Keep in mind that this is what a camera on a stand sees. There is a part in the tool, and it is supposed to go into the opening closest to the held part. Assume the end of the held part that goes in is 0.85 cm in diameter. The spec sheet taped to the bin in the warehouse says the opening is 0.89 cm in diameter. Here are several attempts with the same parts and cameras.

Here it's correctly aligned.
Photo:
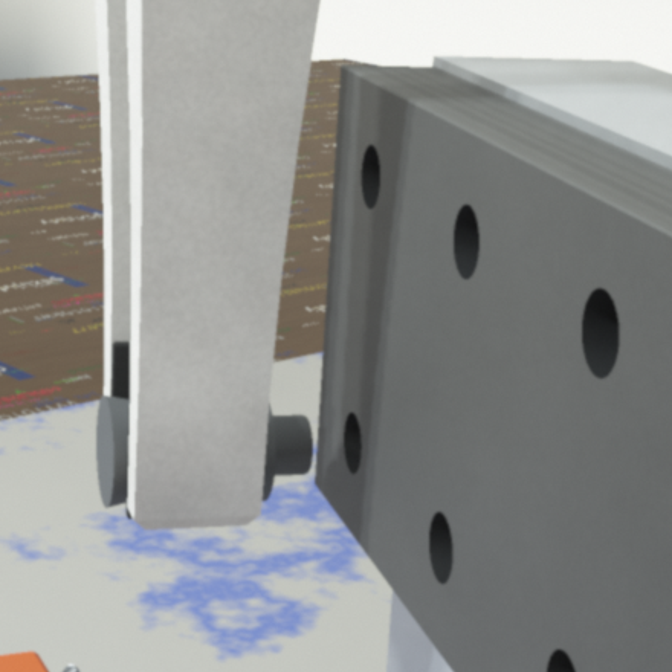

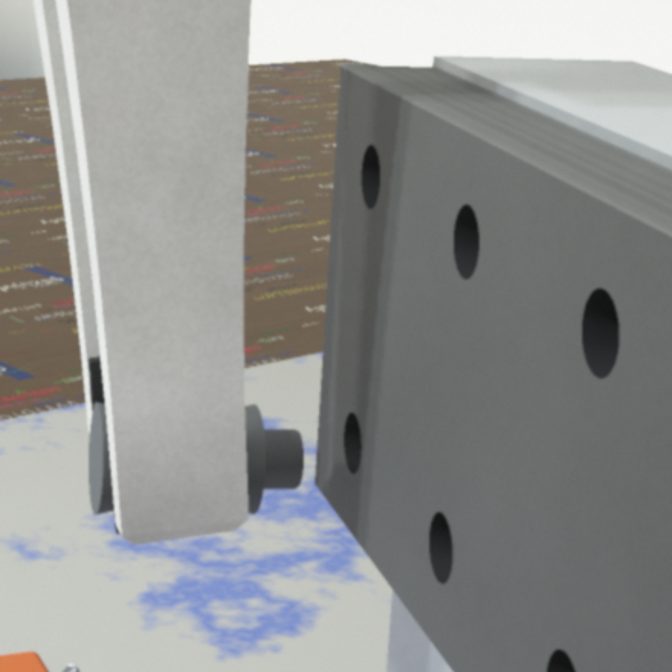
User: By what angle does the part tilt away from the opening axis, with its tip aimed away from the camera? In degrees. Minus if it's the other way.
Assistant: -1
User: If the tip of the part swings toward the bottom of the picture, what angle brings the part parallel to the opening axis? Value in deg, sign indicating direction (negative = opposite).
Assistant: -2
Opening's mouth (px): [352, 443]
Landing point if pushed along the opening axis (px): [351, 457]
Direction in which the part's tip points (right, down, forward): [0.97, 0.02, 0.25]

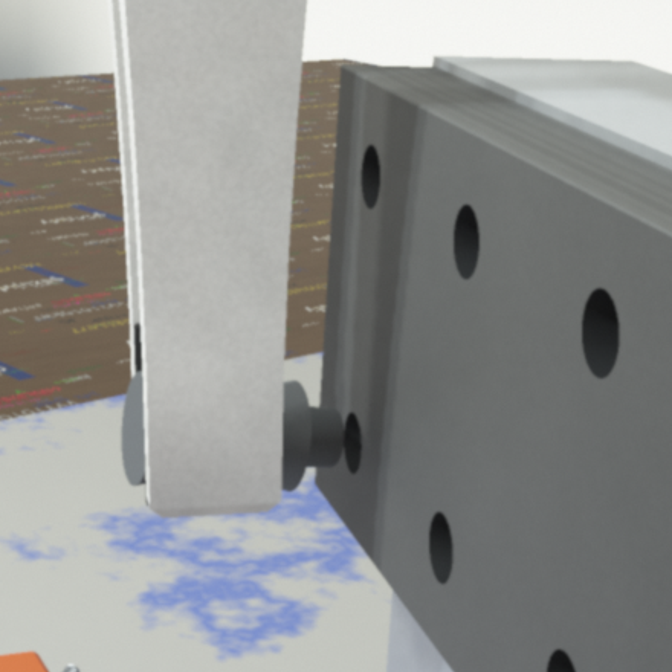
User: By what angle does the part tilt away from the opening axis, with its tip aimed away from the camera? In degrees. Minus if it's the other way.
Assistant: 6
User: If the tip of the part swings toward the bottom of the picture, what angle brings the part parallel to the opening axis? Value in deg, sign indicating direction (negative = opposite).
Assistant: -4
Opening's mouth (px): [352, 443]
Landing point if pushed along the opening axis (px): [358, 437]
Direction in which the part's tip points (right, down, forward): [0.93, 0.07, 0.35]

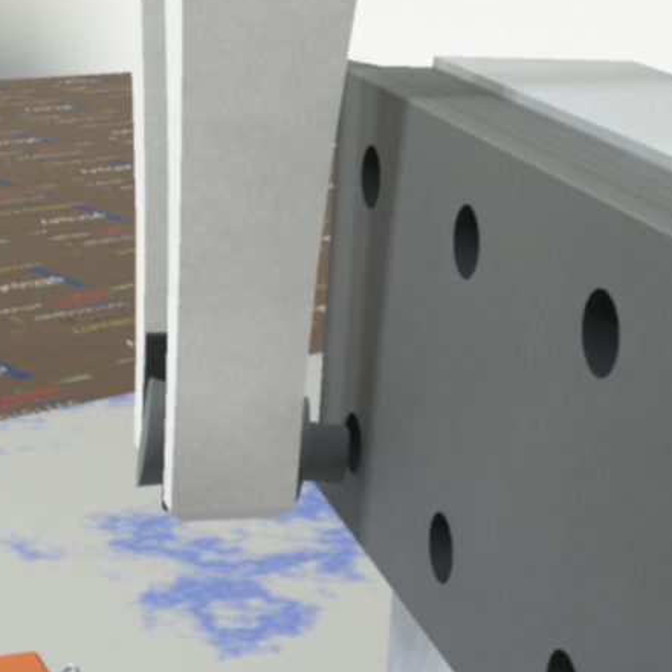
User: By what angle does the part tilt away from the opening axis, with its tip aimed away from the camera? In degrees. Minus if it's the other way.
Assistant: -6
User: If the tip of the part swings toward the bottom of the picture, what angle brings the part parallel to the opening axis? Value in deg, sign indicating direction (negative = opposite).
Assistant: -9
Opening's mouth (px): [352, 443]
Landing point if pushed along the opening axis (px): [351, 455]
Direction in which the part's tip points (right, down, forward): [0.98, 0.13, 0.14]

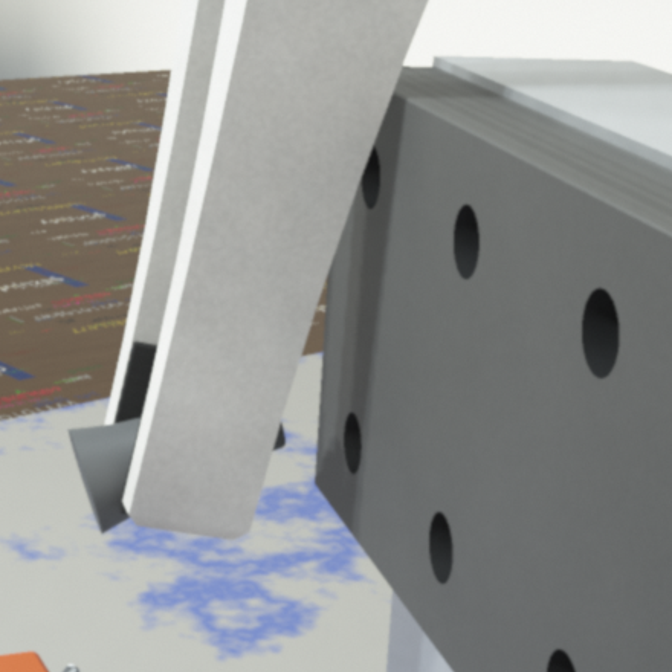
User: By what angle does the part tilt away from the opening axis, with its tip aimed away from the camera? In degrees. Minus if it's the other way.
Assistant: -6
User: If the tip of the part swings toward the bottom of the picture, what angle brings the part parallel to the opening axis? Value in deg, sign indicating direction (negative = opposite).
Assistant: 16
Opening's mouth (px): [352, 443]
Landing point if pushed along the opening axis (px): [343, 416]
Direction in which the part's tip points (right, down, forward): [0.94, -0.30, 0.18]

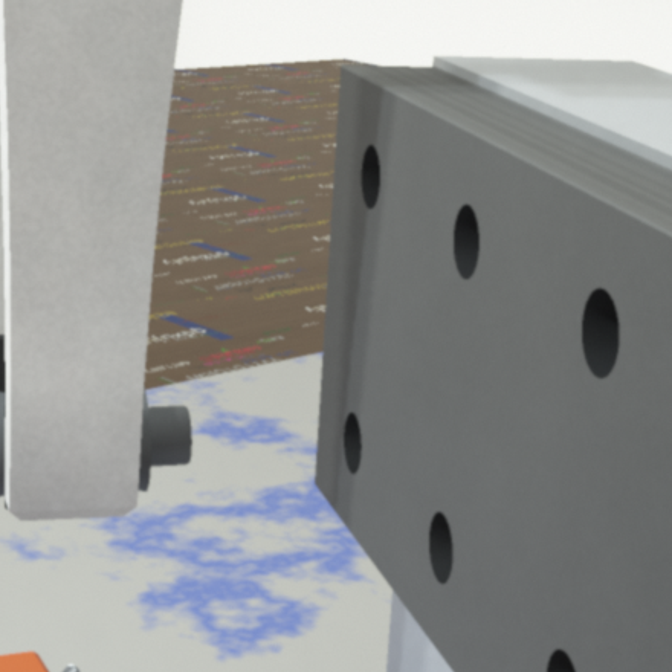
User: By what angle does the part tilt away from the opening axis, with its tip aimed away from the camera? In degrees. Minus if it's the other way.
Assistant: -3
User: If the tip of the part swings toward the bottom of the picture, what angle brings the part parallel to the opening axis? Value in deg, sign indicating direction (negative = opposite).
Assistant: 1
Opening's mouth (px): [352, 443]
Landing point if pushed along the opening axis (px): [340, 430]
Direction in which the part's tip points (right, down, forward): [0.97, -0.03, 0.22]

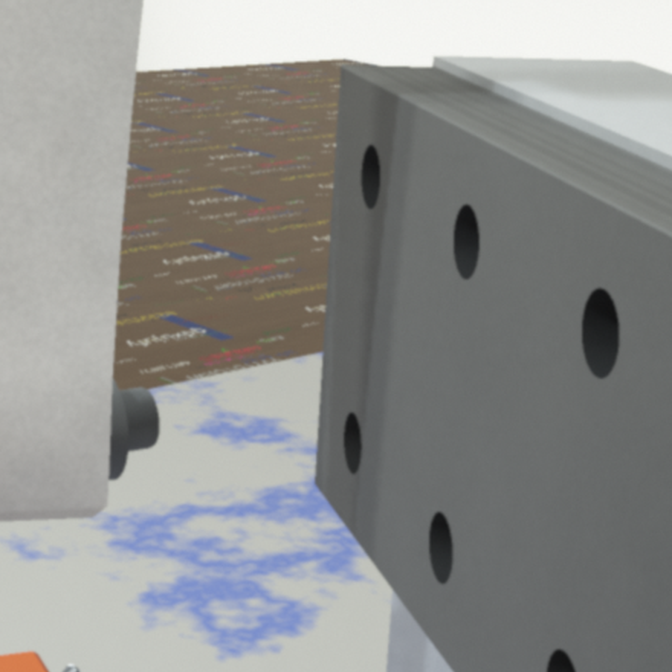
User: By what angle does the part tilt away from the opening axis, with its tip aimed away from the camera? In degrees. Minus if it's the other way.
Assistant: 13
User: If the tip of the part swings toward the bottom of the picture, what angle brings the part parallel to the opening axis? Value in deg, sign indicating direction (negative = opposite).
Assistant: 7
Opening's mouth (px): [352, 443]
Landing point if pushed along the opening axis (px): [354, 411]
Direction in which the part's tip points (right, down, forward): [0.87, -0.11, 0.49]

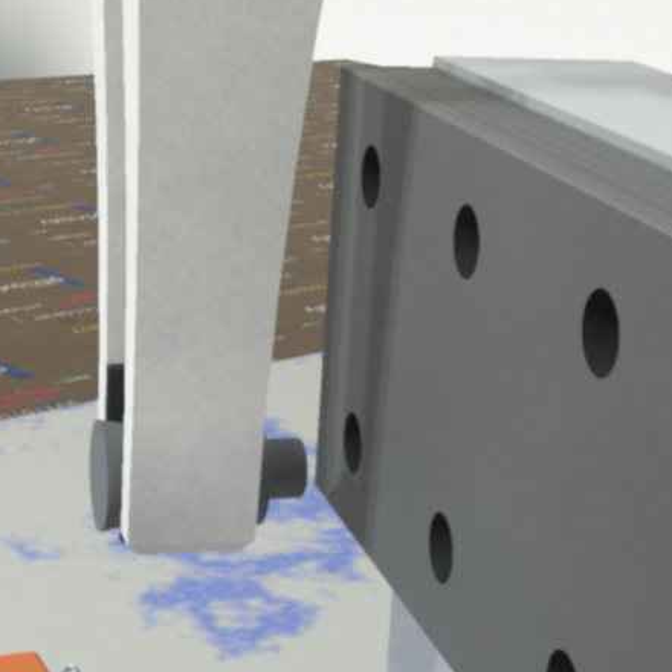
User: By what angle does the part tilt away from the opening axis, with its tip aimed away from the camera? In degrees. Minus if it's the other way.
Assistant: 0
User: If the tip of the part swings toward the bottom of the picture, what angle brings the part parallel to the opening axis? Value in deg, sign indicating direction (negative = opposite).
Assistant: 0
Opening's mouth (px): [352, 443]
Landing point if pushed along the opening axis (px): [355, 465]
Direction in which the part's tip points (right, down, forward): [0.96, -0.02, 0.27]
